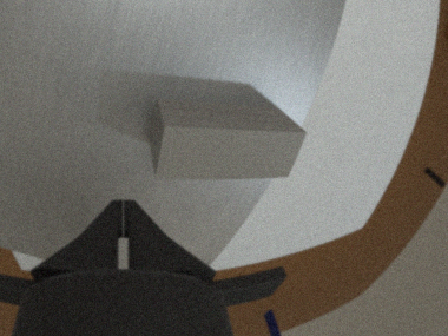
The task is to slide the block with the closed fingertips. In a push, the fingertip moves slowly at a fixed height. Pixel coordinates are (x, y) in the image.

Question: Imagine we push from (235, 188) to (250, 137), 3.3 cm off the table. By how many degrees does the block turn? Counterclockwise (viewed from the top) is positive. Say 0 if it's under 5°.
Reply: 25
